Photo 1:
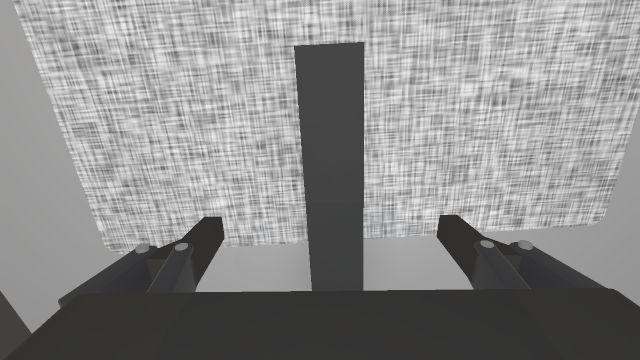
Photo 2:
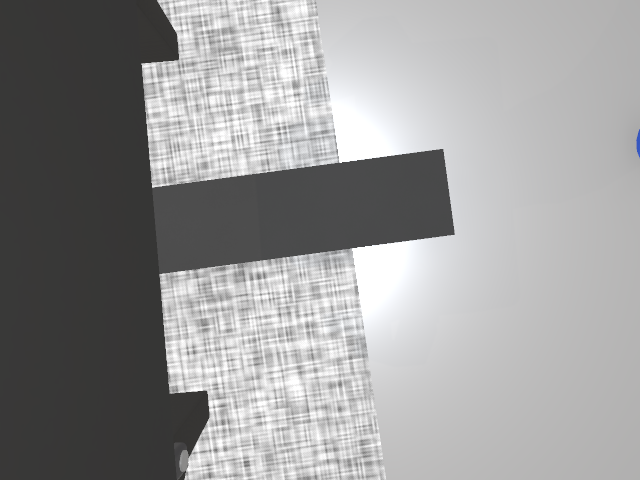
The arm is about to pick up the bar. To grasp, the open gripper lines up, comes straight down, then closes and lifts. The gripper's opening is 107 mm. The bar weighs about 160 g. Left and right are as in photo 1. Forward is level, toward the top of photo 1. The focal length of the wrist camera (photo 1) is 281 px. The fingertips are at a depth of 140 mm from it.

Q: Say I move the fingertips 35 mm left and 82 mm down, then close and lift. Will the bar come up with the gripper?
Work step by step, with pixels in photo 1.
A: Open fingertips: (211, 174) and (349, 174)
Their height above the table: 5 mm
Way in: a finger hits the bar at (352, 188).
Answer: No
